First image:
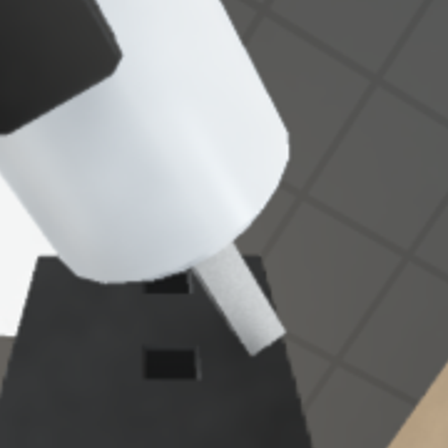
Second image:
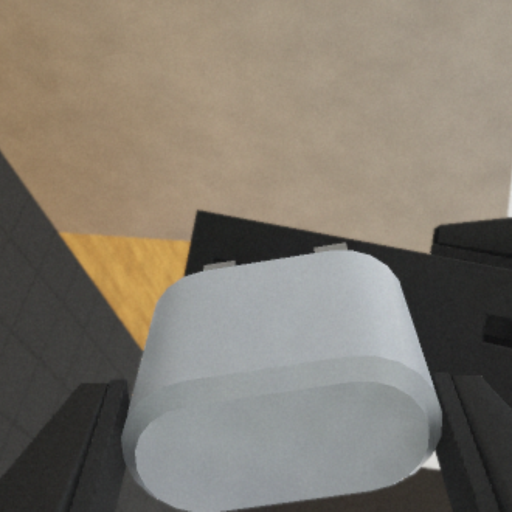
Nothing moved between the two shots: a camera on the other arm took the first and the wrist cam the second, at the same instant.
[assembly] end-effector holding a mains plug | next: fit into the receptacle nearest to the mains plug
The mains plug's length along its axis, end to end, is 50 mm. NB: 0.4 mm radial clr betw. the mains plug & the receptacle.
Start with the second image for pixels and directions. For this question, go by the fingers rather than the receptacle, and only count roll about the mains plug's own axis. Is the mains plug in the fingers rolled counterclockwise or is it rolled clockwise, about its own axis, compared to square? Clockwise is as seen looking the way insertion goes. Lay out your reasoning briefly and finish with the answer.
Across its tip, its midline runs from (206, 272) to (347, 250)
Square in the fingers, that would run from (205, 263) to (347, 259)
So it's rolled about 9° counterclockwise
Answer: counterclockwise

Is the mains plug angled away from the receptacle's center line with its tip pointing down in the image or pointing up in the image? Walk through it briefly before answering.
Tip at (276, 261)
30 mm back along its center line: (278, 356)
If it were straight, that would be at (229, 260)
The difference has a component of 97.3 px down in the image
At about 6.47 px/mm, that's 97.3 / 6.47 = 15.0 mm
Its back end leans asin(15.0 / 30) = 30° that way, so its tip points up in the image
Answer: up

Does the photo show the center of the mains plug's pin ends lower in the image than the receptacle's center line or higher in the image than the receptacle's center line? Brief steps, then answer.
Tip at (276, 261), receptacle at (277, 283)
Gap along the axis ≈ 4.9 mm
Pushed straight in, it lands at (282, 261)
Its miss has a component of 22.4 px up in the image
Scale that way ≈ 4.98 px/mm
Offset = 22.4 / 4.98 = 4.5 mm
Answer: higher

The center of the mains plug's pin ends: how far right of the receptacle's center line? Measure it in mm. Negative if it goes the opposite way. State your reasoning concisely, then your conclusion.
Tip at (276, 261), receptacle at (277, 283)
Gap along the axis ≈ 4.9 mm
Pushed straight in, it lands at (282, 261)
Its miss has a component of 5.3 px right
Scale that way ≈ 4.75 px/mm
Offset = 5.3 / 4.75 = 1.1 mm
Answer: 1.1

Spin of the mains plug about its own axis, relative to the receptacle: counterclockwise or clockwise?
counterclockwise
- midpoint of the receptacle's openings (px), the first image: (169, 317)
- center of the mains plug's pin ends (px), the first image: (213, 275)
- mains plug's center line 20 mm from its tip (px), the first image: (126, 135)
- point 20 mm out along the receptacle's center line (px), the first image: (170, 136)
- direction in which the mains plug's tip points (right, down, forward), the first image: [0.45, 0.70, 0.56]
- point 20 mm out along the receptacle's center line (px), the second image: (249, 286)
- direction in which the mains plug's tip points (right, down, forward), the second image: [0.00, -0.34, 0.94]
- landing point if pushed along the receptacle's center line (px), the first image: (212, 318)
